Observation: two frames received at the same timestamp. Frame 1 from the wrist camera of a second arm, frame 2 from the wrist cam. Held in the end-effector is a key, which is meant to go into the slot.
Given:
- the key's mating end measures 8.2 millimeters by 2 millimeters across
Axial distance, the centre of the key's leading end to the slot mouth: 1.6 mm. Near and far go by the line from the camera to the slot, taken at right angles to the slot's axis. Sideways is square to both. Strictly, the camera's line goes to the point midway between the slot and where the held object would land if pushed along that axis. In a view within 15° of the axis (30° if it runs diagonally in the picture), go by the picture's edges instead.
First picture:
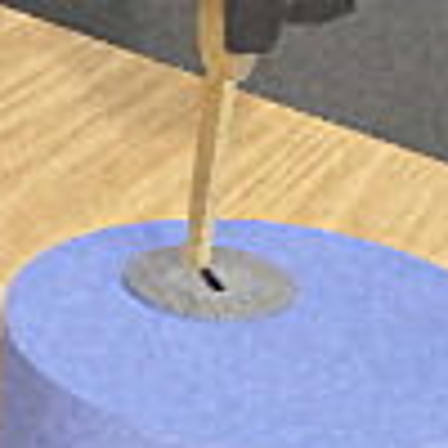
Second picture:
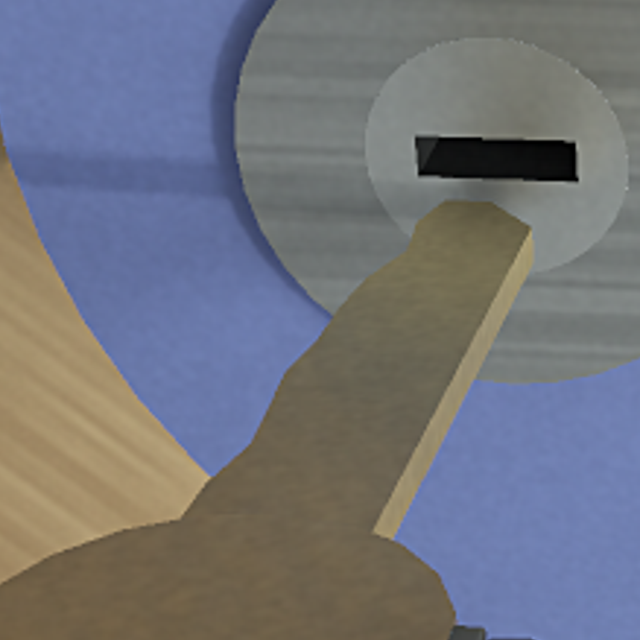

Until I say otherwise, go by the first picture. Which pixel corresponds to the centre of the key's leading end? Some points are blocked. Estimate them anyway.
(192, 268)

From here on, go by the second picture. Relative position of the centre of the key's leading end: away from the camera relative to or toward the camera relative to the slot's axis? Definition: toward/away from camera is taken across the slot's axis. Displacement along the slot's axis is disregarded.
Away

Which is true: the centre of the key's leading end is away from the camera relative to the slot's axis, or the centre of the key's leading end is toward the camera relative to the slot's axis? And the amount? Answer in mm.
Away, 3.1 mm

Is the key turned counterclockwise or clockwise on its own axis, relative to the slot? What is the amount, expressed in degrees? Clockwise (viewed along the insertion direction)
0°

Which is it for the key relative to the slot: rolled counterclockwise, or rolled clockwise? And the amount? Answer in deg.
0°

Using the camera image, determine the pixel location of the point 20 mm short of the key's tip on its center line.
(364, 396)

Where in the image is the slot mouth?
(496, 158)

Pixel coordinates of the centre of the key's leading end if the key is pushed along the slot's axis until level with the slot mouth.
(475, 204)

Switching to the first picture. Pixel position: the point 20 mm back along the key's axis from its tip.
(209, 154)

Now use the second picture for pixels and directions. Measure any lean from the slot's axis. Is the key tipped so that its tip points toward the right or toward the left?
Its tip points toward the right.

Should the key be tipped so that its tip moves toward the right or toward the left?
Its tip should move toward the left.

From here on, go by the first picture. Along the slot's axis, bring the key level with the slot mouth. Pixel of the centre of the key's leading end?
(191, 277)

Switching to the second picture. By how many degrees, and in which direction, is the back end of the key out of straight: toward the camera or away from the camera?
2°, toward the camera

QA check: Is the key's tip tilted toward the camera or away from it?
The tip is tilted 2° away from the camera.

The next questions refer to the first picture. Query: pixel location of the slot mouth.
(210, 279)

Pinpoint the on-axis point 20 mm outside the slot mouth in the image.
(222, 166)

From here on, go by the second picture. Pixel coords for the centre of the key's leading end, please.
(469, 217)

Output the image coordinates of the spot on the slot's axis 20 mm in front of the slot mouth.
(405, 348)
